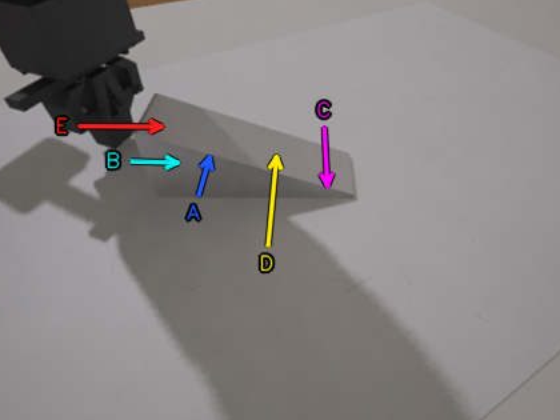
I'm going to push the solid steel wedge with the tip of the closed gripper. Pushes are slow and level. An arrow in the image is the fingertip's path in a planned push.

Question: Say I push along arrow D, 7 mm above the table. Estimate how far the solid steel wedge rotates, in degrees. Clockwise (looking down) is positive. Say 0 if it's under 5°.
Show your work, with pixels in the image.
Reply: The push goes from (268, 245) to (276, 156).
In the image, it goes mostly up.
The center of mass is at (228, 156). Projected to the push's height, it's at (230, 166).
The push's line passes right of the center of mass.
Pushing up, right of the center of mass, turns it counterclockwise.
Answer: -40
